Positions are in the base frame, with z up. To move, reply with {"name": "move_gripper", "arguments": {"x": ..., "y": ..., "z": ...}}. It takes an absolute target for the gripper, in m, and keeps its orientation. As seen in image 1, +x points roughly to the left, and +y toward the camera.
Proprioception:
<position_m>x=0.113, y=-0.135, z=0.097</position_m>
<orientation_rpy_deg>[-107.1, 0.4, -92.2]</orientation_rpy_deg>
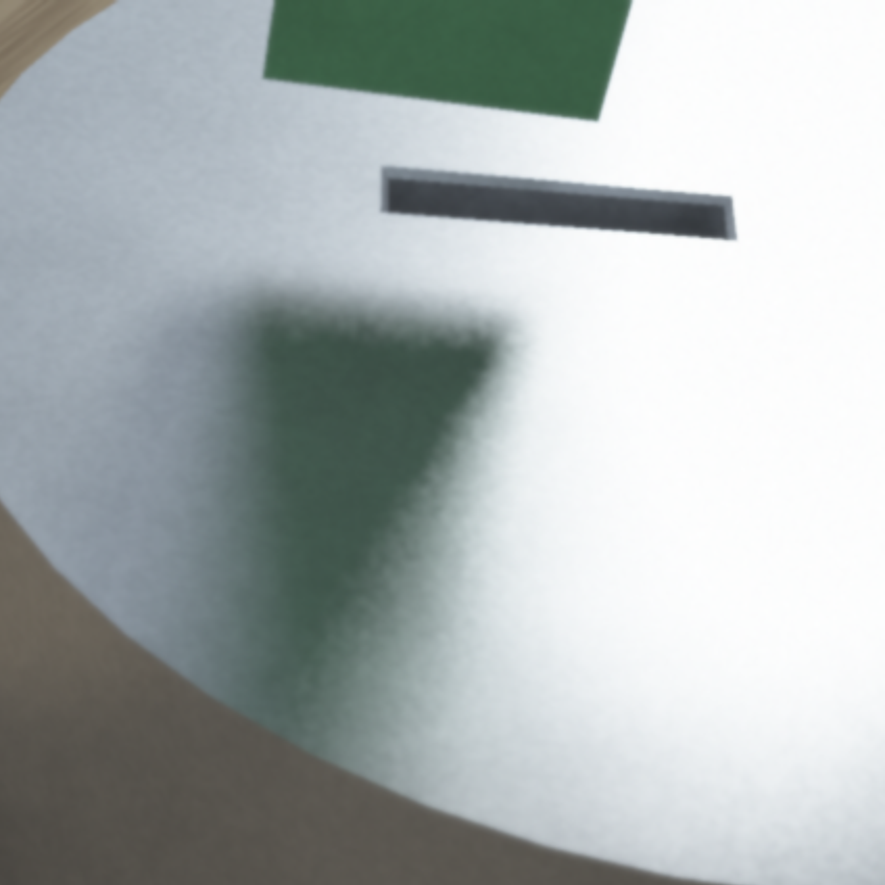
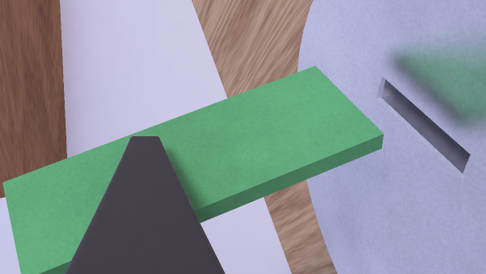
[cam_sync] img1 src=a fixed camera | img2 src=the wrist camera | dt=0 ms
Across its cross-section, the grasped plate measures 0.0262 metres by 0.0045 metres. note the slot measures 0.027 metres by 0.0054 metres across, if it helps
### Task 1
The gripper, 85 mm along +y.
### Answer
{"name": "move_gripper", "arguments": {"x": 0.113, "y": -0.050, "z": 0.097}}
